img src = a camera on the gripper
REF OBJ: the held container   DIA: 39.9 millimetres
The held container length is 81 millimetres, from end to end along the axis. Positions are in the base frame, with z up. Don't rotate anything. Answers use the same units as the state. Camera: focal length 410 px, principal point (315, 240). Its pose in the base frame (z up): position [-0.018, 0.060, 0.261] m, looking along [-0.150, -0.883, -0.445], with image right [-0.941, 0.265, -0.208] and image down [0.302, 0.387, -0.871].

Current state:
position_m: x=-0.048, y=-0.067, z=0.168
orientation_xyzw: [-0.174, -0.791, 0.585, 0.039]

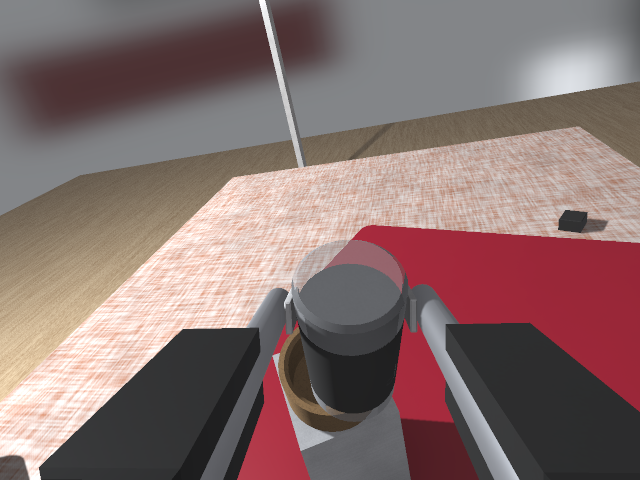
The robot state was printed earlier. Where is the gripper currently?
x=-0.048, y=-0.067, z=0.168

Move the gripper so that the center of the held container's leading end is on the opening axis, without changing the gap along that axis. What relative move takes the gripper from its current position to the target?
x=0.007, y=-0.013, z=0.006
